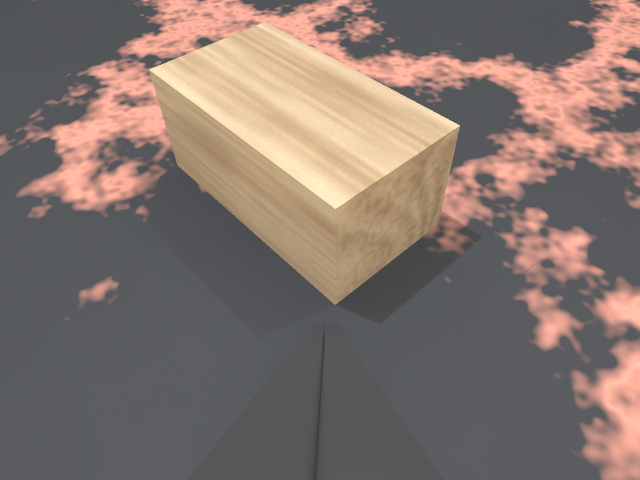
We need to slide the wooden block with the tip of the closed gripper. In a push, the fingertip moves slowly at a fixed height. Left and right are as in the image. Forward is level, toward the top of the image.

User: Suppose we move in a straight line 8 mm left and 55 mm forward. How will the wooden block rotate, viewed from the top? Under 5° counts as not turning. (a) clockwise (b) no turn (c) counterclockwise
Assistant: c
